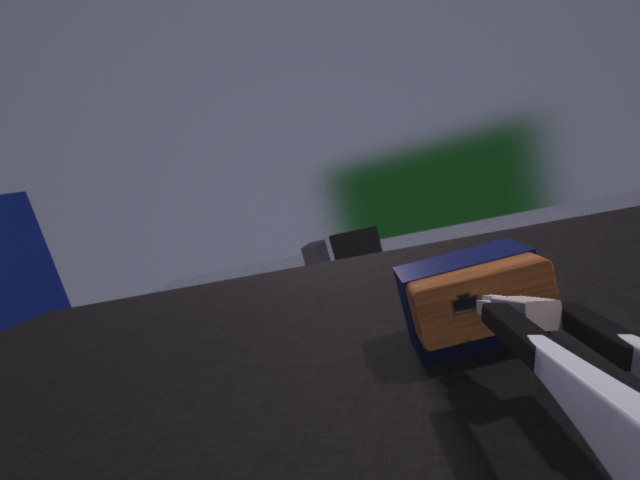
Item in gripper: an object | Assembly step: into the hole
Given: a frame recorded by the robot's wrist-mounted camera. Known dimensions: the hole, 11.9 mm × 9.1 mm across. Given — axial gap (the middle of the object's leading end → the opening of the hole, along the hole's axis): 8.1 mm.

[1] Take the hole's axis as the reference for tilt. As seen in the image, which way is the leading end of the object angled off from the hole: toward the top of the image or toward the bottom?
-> bottom
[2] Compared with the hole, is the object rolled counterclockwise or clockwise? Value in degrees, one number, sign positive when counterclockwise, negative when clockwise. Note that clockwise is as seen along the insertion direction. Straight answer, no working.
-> -14
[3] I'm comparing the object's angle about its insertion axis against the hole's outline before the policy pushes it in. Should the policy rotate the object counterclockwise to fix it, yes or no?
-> Yes.
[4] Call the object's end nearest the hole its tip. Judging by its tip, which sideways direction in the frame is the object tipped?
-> Left
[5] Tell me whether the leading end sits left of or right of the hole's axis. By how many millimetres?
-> Right, 8 mm
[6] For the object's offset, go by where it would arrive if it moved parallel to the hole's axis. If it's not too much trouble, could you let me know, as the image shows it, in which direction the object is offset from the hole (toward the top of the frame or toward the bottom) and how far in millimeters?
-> Toward the top of the frame, 2 mm
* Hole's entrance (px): (465, 305)
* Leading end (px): (487, 306)
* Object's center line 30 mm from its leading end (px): (529, 313)
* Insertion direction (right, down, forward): [0.02, -0.17, 0.98]
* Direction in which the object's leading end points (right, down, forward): [-0.15, 0.07, 0.99]
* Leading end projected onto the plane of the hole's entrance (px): (481, 300)
